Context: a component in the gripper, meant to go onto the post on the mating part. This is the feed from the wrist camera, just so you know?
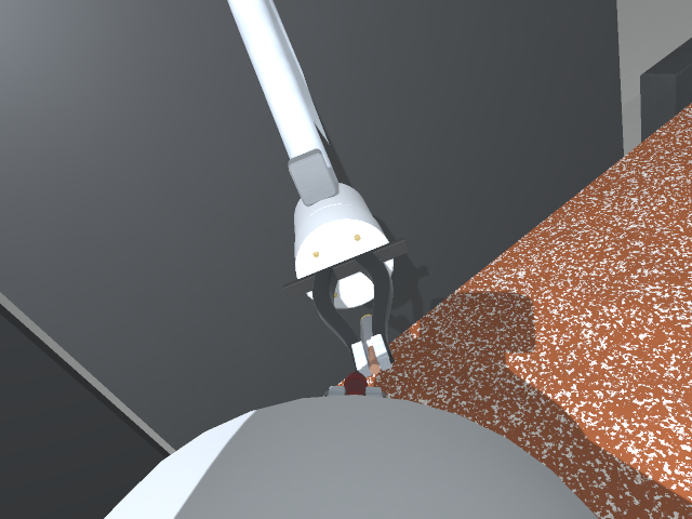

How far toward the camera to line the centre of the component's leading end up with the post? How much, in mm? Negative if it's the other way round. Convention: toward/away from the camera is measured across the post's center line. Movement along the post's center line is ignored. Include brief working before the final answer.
Leading end at (355, 383), post at (374, 369)
Gap along the axis ≈ 12.4 mm
Pushed straight on, it lands at (355, 375)
Its miss has a component of 5.6 px away from the camera
Scale that way ≈ 1.91 px/mm
Offset = 5.6 / 1.91 = 2.9 mm
Answer: +2.9

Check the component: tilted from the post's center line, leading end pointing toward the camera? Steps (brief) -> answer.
Leading end at (355, 383)
30 mm back along its center line: (355, 391)
If it were straight, that would be at (355, 405)
The difference has a component of 13.6 px toward the camera
At about 2.32 px/mm, that's 13.6 / 2.32 = 5.9 mm
Its rear end leans asin(5.9 / 30) = 11° that way, so its leading end points away from the camera
Answer: no
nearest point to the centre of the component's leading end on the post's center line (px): (375, 376)
